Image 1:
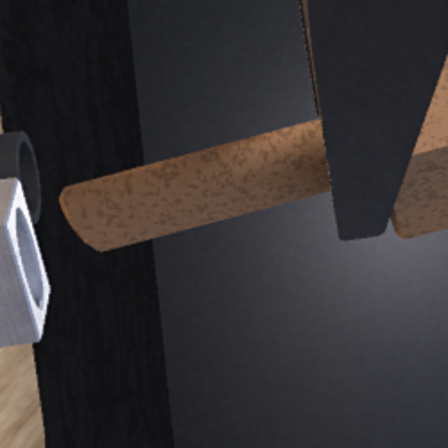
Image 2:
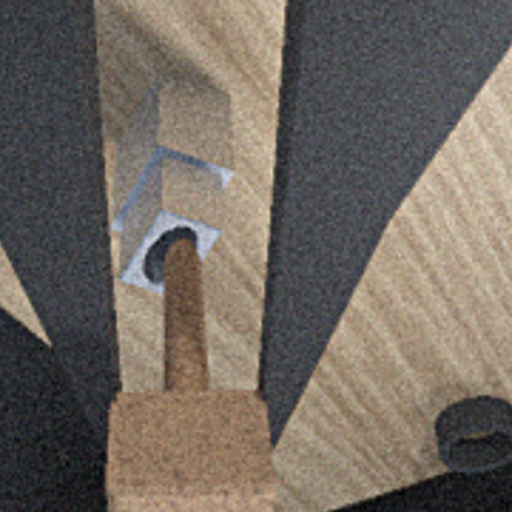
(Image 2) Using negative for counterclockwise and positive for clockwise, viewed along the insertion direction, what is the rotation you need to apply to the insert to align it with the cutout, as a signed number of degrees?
+25°
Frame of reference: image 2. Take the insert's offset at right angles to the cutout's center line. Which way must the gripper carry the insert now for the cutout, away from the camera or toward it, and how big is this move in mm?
Away from the camera, 4.6 mm.
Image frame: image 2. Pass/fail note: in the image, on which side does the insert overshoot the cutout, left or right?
Right
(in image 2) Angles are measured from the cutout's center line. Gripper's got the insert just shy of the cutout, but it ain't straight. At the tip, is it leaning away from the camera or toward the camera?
Away
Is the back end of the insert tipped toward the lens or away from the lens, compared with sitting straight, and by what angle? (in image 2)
Toward the lens, 11°
